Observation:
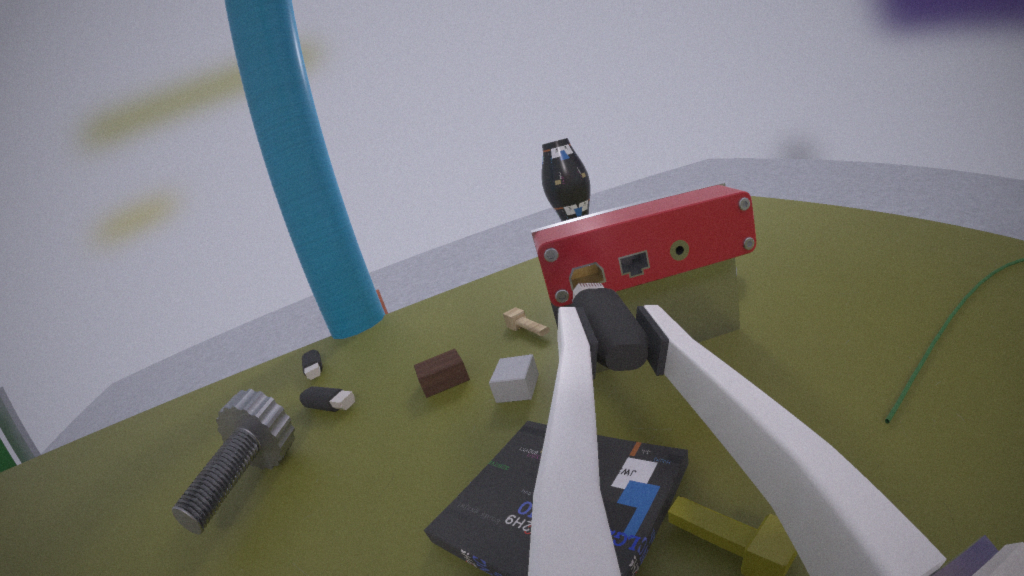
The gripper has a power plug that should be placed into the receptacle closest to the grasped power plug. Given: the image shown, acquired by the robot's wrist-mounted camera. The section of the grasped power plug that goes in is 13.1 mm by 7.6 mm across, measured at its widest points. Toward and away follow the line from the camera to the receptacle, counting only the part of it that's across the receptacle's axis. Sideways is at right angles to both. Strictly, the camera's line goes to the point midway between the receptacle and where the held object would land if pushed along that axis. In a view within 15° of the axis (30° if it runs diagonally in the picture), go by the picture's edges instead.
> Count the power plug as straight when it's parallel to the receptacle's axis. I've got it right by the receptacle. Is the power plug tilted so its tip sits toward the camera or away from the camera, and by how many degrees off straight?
Tip toward the camera, 3.3°

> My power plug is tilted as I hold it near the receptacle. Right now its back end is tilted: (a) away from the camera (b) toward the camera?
a

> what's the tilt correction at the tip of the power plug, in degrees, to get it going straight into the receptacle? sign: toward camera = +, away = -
-3.3°

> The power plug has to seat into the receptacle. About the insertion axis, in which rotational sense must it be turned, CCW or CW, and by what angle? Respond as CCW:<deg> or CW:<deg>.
CCW:15.2

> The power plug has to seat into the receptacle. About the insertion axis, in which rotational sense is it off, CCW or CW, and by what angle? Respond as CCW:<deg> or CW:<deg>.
CW:15.2

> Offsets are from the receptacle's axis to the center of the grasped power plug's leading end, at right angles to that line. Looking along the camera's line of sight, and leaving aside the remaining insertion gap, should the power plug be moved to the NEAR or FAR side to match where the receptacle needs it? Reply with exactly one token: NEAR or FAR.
NEAR

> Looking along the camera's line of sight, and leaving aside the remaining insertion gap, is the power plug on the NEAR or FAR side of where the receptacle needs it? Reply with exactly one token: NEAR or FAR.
FAR

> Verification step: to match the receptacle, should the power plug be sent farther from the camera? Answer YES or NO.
NO

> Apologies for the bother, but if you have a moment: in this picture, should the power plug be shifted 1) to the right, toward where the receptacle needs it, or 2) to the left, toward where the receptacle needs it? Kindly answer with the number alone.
1
